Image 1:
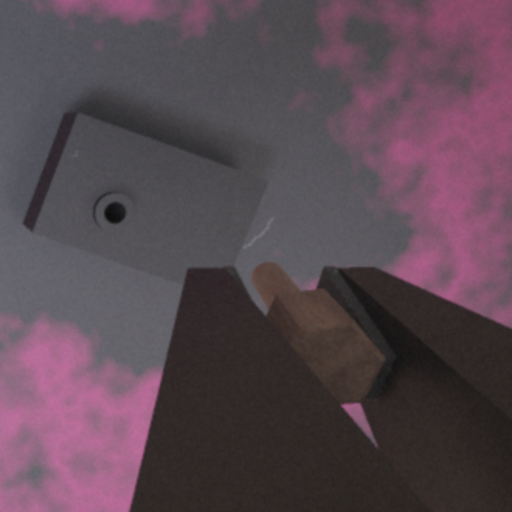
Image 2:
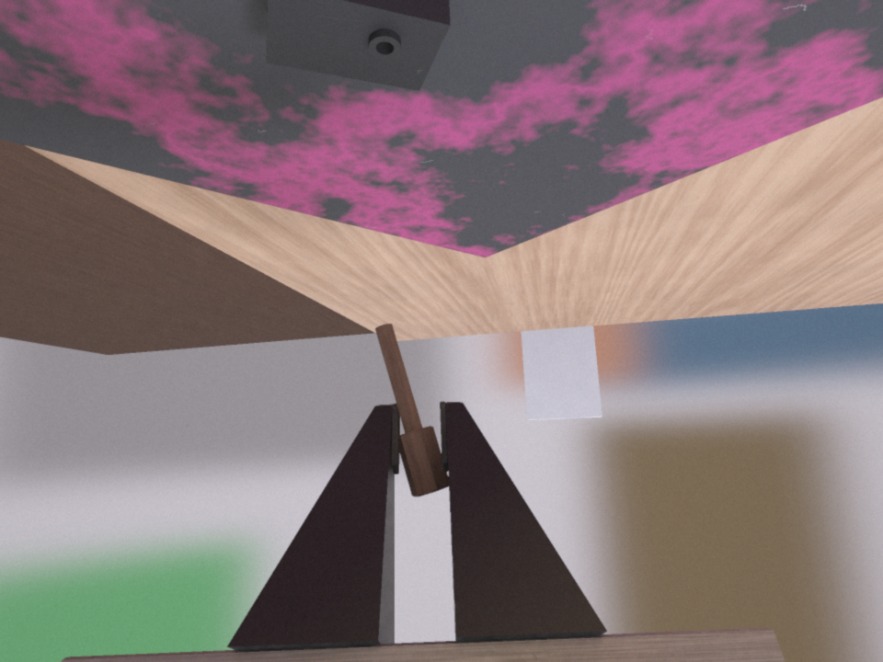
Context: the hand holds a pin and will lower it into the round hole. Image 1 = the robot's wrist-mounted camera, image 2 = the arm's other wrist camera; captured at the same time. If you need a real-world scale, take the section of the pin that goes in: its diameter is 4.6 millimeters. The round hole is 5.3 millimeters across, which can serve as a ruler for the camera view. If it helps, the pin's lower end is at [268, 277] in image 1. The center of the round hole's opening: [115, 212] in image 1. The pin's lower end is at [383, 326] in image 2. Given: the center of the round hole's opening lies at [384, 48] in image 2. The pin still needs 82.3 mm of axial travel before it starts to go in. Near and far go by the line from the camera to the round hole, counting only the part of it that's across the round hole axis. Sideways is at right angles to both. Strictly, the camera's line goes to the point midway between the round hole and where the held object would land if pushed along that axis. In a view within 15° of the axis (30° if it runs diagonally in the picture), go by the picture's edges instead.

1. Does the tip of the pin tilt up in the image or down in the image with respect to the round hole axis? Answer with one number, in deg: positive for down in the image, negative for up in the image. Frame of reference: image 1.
-7

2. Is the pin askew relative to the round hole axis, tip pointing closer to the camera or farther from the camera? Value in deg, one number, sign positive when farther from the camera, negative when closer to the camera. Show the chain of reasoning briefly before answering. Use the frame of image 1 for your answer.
Tip at [268, 277]
30 mm back along its center line: [306, 331]
If it were straight, that would be at [380, 326]
The difference has a component of 57.4 px closer to the camera
At about 8.58 px/mm, that's 57.4 / 8.58 = 6.7 mm
Its back end leans asin(6.7 / 30) = 13° that way, so its tip points farther from the camera
Answer: 13
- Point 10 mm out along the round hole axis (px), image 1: [126, 217]
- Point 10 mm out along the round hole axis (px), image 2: [385, 78]
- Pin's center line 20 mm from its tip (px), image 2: [405, 400]
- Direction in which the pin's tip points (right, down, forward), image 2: [-0.29, -0.93, 0.21]
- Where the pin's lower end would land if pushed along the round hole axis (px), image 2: [378, 48]
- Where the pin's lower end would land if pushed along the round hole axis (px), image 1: [123, 213]
